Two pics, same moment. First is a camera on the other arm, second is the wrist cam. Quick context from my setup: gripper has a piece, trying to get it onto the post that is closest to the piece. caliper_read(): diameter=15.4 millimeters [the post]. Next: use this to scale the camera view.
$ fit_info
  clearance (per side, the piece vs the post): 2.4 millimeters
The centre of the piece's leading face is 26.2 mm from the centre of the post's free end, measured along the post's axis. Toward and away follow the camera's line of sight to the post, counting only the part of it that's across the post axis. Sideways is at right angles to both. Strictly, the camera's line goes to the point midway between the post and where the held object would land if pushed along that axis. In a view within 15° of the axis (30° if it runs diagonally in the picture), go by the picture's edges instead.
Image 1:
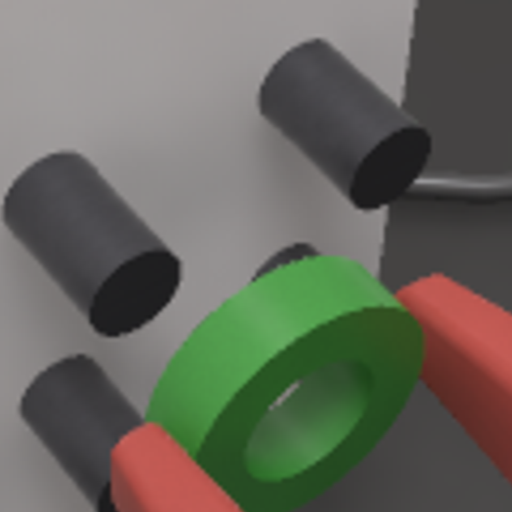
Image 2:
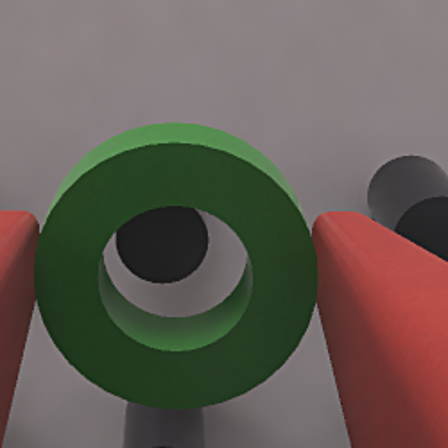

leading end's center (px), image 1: (262, 368)
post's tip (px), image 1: (136, 293)
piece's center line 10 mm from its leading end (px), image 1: (308, 419)
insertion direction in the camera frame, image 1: [-0.59, -0.63, 0.50]
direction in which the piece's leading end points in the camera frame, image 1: [-0.59, -0.63, 0.50]
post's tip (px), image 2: (161, 240)
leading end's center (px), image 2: (174, 250)
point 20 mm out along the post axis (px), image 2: (160, 289)
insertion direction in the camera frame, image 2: [0.05, -0.21, 0.98]
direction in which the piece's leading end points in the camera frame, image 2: [0.05, -0.21, 0.98]
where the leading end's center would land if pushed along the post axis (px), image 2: (174, 190)
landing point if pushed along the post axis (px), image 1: (149, 245)
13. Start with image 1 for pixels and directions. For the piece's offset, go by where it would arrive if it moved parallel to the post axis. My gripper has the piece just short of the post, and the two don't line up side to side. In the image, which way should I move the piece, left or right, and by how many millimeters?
Left, 6 mm
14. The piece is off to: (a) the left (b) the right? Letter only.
b
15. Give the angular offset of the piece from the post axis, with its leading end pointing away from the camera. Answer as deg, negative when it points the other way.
0.0
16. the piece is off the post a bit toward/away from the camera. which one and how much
toward, 7 mm
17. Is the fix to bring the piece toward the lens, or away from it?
Away from the lens, 7 mm.
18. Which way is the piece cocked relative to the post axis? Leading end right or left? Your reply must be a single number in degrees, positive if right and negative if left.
0.0
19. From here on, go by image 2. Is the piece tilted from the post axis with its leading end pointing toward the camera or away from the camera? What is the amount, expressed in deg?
0.0°
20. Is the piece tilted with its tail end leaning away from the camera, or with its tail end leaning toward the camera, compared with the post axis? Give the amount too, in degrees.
0.0°
